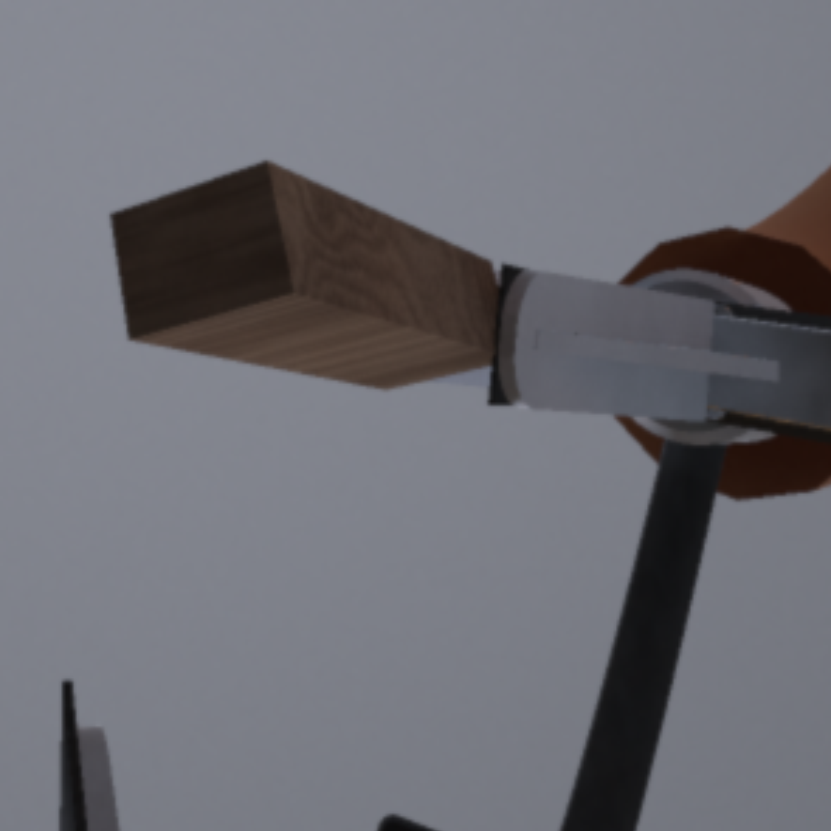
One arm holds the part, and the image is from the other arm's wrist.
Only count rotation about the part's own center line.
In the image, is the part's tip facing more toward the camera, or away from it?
Toward

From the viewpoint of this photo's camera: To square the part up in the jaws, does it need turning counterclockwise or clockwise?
Clockwise

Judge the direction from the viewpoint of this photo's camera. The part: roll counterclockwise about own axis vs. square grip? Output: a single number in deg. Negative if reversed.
22
